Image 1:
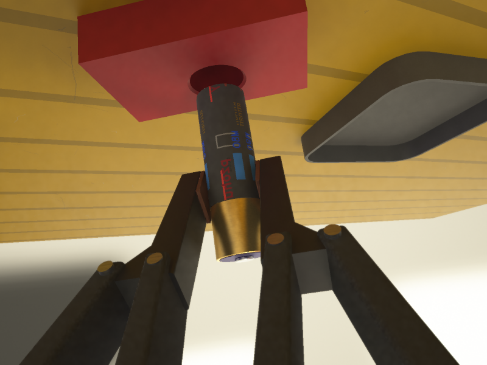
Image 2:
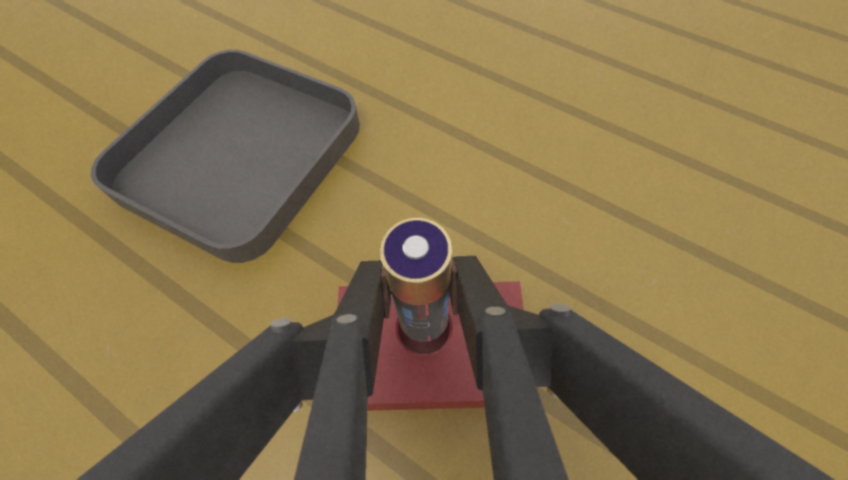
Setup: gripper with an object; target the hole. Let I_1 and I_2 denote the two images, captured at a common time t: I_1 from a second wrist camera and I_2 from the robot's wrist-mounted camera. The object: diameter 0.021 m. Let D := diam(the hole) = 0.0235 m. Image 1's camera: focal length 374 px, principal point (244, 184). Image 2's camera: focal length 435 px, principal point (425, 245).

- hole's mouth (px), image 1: (217, 82)
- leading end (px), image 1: (220, 96)
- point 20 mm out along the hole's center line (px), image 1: (222, 124)
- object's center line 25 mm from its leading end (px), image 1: (227, 149)
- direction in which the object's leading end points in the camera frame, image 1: [-0.15, -0.94, 0.31]
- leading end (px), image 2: (423, 317)
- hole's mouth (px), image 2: (424, 327)
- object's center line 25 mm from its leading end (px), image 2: (421, 299)
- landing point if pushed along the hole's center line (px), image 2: (423, 322)
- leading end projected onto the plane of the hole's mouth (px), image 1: (218, 84)
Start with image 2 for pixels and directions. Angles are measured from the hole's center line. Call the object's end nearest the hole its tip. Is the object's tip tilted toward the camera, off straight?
No.
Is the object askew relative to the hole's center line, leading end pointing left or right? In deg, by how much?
1° right
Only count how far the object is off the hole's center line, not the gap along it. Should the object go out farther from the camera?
No
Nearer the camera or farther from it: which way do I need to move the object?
Nearer the camera.
